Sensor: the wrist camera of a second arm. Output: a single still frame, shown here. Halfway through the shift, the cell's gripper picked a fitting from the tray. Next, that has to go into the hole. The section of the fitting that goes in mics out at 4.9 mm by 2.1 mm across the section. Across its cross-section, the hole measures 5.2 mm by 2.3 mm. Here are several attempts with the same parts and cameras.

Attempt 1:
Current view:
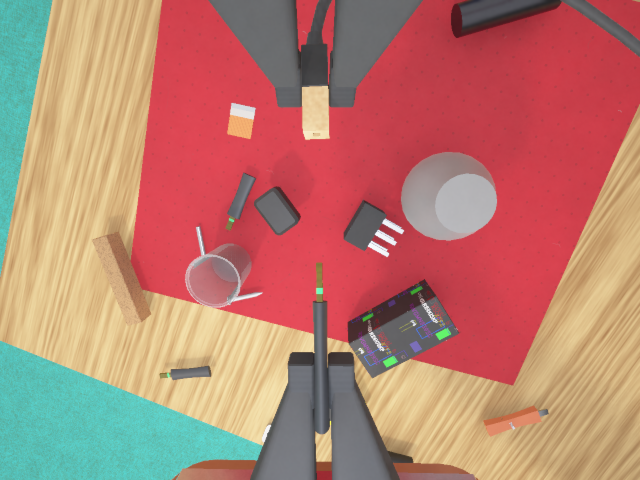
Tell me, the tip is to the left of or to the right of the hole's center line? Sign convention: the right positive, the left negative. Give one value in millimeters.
0.0
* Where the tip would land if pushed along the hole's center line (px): (316, 135)

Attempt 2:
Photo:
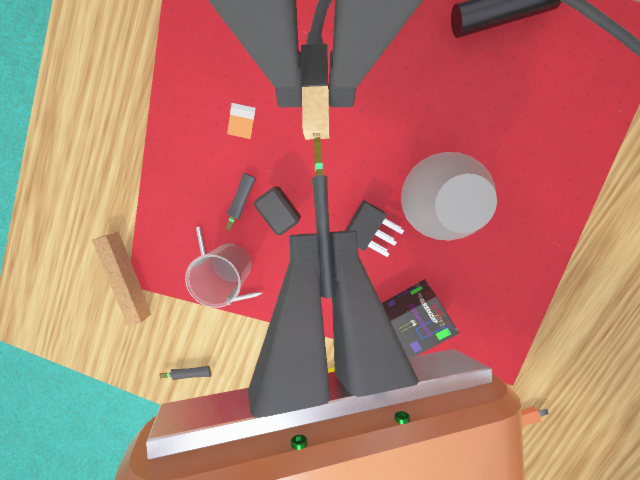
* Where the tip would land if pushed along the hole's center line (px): (316, 134)

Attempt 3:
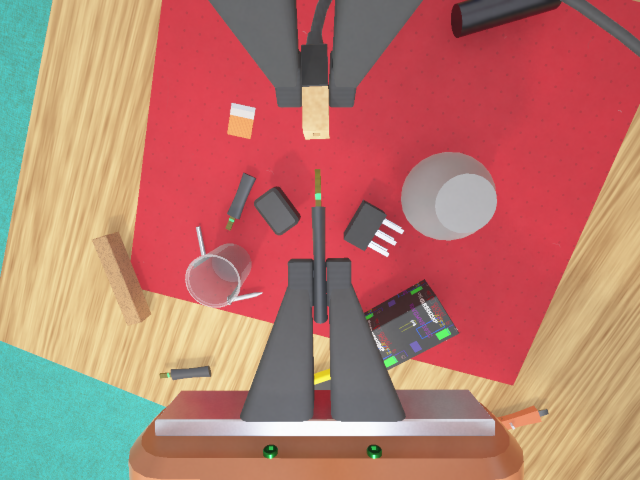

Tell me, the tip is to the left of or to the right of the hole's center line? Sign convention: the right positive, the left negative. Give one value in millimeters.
0.1
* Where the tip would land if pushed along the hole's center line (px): (317, 137)

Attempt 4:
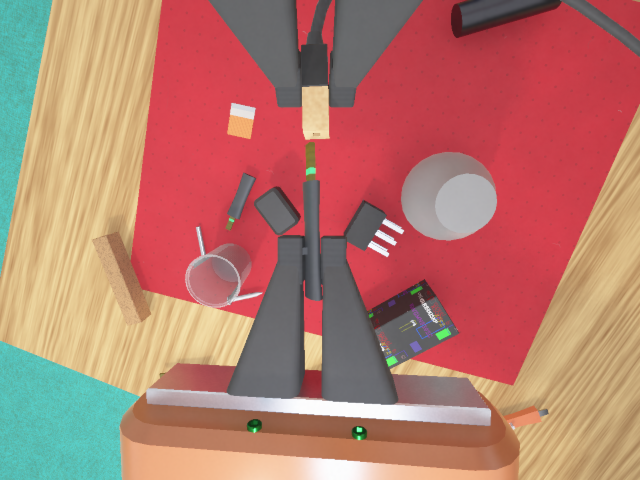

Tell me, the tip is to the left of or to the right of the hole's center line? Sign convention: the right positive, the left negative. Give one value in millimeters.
-2.4
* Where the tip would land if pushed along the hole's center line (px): (309, 135)

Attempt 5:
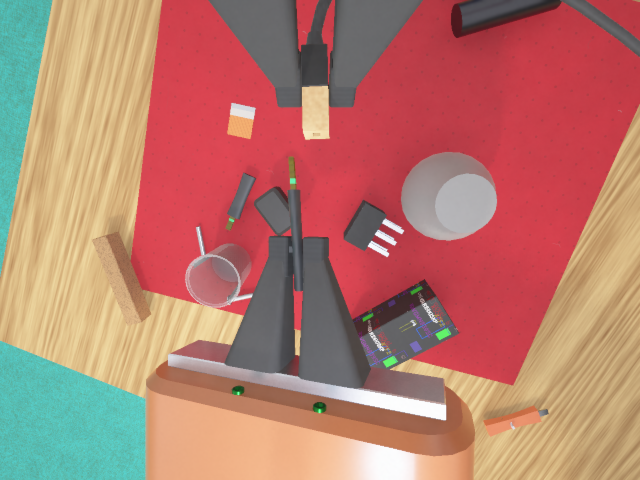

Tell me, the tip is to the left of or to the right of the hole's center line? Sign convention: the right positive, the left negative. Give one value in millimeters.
-10.0
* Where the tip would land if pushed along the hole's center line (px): (291, 147)

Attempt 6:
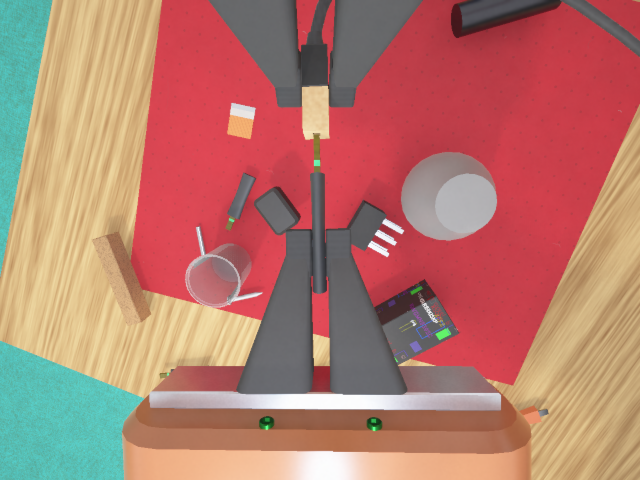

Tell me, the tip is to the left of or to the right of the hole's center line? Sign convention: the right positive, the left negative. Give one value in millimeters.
0.0
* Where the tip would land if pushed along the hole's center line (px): (316, 135)

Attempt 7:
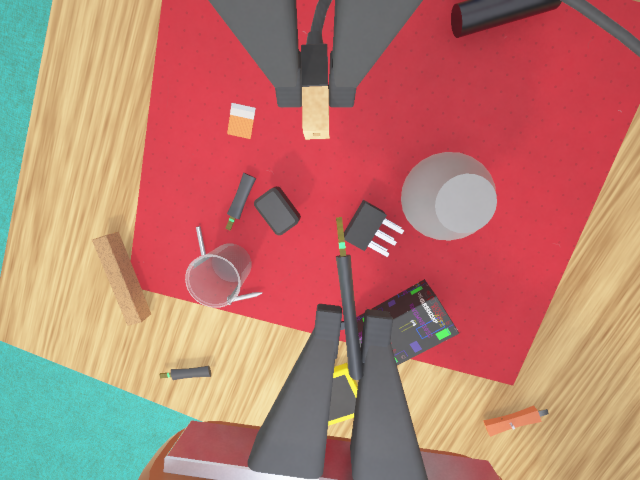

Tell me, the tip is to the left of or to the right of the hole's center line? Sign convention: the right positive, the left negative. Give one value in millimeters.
7.4
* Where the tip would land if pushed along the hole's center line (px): (337, 133)

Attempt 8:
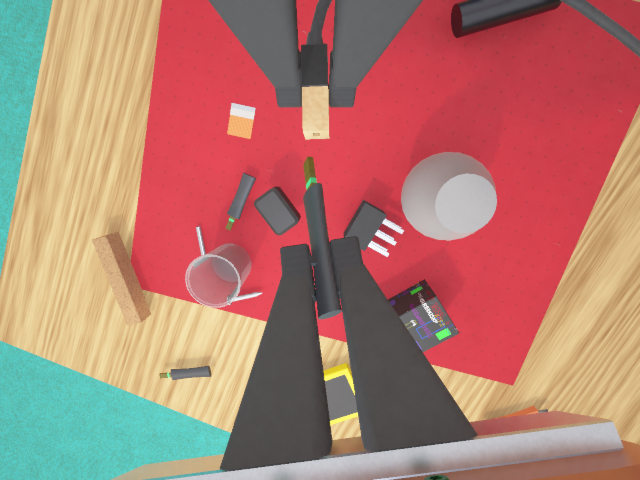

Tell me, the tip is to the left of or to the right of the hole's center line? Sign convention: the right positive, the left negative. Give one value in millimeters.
-3.3
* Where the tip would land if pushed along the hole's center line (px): (307, 135)
